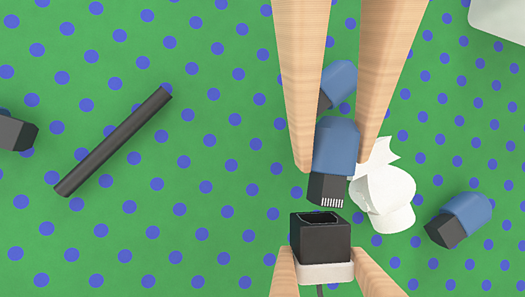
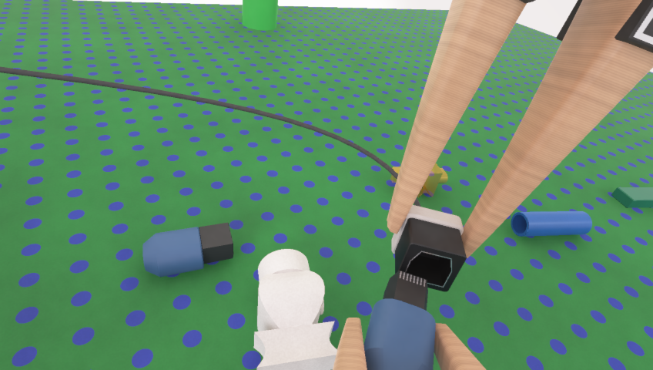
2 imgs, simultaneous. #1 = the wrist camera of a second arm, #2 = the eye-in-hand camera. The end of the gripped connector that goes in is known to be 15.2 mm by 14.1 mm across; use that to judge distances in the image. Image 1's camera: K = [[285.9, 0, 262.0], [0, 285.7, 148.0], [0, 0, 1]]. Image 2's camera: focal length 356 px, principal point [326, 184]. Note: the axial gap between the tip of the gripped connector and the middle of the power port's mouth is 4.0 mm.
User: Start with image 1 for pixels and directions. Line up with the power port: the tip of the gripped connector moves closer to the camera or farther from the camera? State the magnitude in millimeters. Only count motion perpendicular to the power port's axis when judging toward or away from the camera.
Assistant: 10 mm closer
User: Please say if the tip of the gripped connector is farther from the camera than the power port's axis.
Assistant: yes
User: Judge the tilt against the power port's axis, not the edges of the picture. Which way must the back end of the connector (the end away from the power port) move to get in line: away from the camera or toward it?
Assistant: Toward it
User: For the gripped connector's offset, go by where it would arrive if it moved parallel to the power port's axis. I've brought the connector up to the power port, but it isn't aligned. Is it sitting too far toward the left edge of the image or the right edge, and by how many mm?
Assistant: The right edge, 3 mm
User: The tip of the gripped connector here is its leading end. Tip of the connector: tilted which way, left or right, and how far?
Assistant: 7° to the left
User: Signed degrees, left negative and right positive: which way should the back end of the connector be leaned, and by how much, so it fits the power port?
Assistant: -7°
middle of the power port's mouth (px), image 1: [318, 218]
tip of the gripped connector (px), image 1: [325, 204]
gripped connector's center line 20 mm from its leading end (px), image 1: [331, 162]
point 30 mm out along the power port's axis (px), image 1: [318, 150]
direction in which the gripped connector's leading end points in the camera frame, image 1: [-0.13, 0.99, 0.02]
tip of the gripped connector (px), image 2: [407, 286]
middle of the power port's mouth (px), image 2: [429, 268]
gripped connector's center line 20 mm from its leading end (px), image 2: [401, 329]
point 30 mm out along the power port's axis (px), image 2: [437, 337]
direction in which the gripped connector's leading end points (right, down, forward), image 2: [0.30, -0.50, 0.81]
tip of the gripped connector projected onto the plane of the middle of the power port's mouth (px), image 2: [407, 279]
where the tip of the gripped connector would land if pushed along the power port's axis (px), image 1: [325, 212]
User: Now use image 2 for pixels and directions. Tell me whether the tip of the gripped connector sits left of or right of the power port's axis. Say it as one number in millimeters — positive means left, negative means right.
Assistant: 9
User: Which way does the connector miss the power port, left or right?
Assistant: left
